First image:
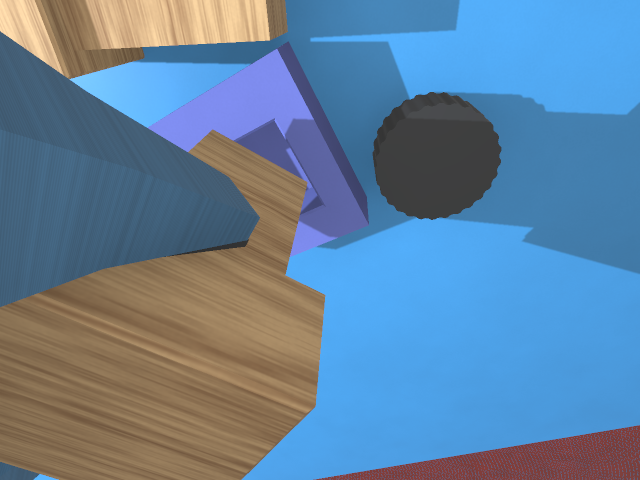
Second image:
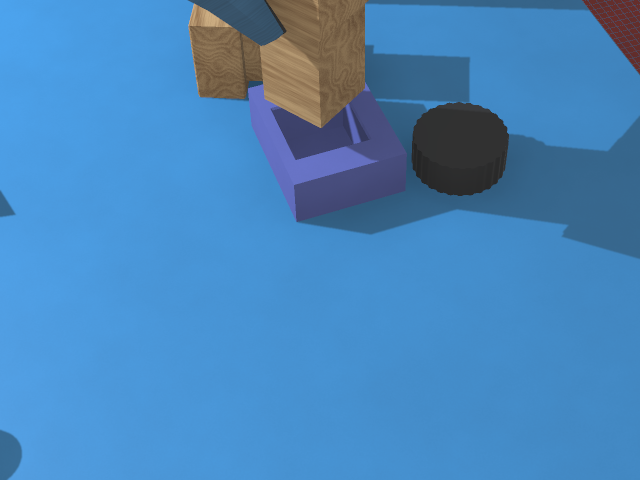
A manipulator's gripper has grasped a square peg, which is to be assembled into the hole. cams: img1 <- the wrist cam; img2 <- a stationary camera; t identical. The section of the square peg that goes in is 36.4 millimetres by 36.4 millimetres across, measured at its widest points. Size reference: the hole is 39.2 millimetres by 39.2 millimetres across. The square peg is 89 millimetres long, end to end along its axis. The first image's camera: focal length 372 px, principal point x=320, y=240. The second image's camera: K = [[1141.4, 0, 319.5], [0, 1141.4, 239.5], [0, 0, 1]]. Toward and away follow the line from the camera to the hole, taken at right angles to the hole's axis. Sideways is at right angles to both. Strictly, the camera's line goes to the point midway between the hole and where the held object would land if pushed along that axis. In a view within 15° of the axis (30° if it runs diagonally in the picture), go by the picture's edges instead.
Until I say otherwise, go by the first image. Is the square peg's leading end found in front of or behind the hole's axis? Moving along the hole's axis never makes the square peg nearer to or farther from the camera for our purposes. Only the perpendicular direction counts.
in front
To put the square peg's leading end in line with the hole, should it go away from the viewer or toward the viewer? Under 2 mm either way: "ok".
ok
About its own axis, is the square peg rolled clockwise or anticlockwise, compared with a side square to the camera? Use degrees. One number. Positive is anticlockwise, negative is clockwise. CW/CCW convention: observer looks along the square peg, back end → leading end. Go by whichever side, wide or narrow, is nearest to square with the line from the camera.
+1.9
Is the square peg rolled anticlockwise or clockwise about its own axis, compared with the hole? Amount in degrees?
32.2° anticlockwise
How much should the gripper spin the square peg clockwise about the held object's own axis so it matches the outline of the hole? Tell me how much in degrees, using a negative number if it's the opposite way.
+32.2
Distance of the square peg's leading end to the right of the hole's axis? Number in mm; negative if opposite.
-4.0
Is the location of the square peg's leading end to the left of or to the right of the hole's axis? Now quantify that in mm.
4.0 mm left
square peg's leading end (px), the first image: x=241, y=197
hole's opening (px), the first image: x=258, y=186
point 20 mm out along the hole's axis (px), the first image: x=247, y=208
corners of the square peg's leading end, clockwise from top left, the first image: x=212, y=129, x=307, y=182, x=264, y=253, x=179, y=210
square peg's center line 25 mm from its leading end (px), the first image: x=221, y=232
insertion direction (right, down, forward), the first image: [0.07, -0.54, 0.84]
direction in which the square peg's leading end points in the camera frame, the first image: [0.07, -0.54, 0.84]
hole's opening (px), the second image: x=320, y=123
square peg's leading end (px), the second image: x=314, y=93
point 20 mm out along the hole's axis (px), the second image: x=319, y=94
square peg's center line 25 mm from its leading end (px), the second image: x=313, y=55
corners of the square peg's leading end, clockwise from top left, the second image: x=264, y=98, x=309, y=60, x=365, y=88, x=321, y=128
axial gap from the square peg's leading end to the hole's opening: 17.3 mm
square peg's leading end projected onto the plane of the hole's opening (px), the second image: x=316, y=118
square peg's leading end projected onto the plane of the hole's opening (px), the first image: x=251, y=178
